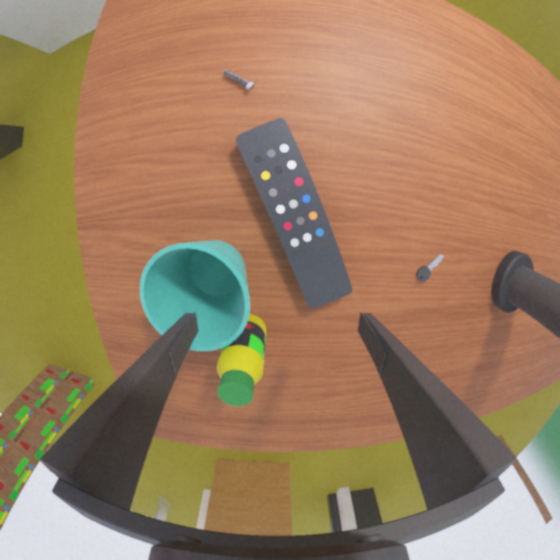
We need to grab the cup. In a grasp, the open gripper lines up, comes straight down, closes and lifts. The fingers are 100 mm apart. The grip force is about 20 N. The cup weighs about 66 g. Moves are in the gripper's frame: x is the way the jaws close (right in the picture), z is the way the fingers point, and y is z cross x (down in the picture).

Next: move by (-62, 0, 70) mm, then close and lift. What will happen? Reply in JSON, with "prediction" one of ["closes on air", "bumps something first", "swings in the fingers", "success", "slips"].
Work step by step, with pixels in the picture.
Open fingertips: (158, 283) and (264, 283)
Their height above the table: 35 mm
Way in: clear.
The fingers overlap it by 43 mm from their tips.
Width at the pads: 85 mm
Once gripped, the pads press on it about 10° from head-on.
Weight: about 66 g
Center of mass: (206, 282), 1 mm horizontally from the middle of where it's gripped
The pads can hold that.
Answer: {"prediction": "success"}

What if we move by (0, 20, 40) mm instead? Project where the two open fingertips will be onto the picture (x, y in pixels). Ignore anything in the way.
(215, 319) and (341, 319)

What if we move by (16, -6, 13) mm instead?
(225, 304) and (376, 303)

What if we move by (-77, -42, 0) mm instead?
(88, 259) and (228, 254)

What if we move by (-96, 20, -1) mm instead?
(91, 337) and (206, 349)

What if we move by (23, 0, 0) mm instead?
(232, 322) and (391, 320)

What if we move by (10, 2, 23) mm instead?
(220, 308) and (362, 308)

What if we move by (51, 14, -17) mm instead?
(280, 358) and (433, 347)

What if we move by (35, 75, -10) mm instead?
(257, 415) and (386, 407)
